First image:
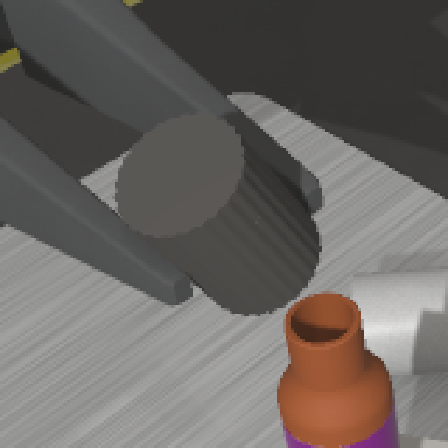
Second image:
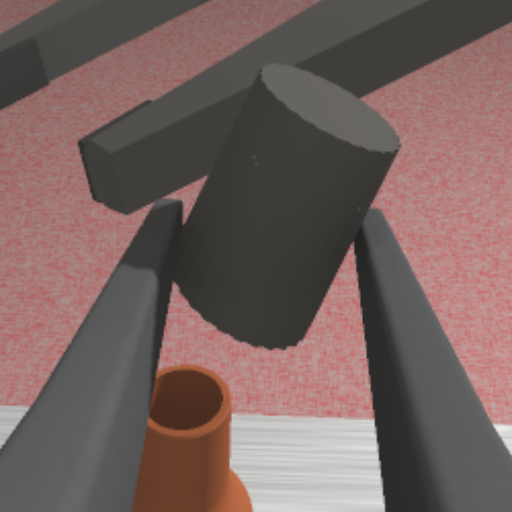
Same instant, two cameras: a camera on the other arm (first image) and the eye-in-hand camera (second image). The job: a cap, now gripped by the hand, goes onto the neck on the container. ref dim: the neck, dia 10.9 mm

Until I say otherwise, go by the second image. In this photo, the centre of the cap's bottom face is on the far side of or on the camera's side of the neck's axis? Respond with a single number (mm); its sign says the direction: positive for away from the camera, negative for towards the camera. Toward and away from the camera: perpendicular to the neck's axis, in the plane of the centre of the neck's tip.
-2.7

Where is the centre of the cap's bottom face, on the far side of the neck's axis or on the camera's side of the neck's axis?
Camera's side

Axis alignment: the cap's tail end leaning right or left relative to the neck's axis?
Right

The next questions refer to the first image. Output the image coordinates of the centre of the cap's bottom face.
(262, 258)

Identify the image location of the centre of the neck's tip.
(322, 319)

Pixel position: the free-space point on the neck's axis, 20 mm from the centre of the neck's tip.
(303, 213)

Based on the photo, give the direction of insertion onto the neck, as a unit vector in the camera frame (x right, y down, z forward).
[0.02, 0.74, 0.68]

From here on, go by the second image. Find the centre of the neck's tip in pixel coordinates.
(183, 398)

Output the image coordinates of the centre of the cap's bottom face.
(238, 288)

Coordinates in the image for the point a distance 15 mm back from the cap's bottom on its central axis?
(298, 167)

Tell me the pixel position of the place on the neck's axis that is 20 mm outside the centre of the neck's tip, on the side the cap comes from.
(187, 229)

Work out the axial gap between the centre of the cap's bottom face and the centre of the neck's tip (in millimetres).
14.9

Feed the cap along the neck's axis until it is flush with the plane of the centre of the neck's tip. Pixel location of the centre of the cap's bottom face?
(235, 417)

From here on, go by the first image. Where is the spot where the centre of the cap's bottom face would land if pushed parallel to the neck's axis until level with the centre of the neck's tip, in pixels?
(279, 335)

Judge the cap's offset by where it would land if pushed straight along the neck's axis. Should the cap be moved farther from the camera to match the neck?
Yes
